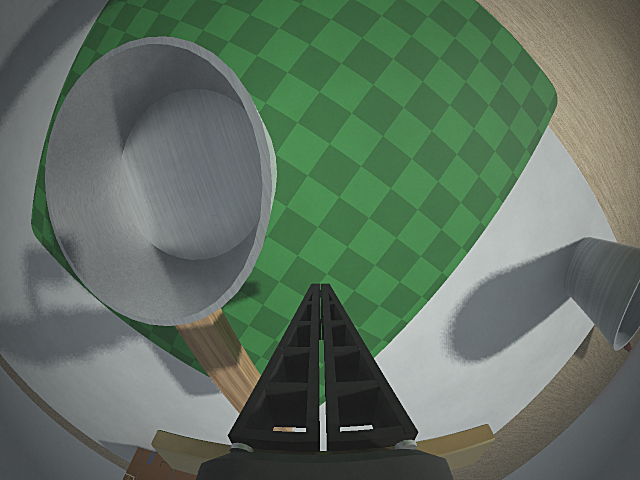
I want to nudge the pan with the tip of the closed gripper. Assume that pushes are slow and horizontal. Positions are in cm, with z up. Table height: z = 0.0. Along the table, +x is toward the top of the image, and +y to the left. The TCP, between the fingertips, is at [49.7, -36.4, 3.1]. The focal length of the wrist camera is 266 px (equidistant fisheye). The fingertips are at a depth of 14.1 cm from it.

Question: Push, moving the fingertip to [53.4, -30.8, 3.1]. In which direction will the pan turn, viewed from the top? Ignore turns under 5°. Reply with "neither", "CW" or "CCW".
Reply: neither

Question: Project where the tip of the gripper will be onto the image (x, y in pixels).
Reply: [212, 225]

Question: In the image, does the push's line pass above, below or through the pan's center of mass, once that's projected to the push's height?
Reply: Through it

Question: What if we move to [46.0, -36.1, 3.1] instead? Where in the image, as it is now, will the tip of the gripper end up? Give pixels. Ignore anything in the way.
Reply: [315, 343]

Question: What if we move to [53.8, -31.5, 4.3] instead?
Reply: [214, 223]

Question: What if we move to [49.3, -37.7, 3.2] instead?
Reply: [344, 296]
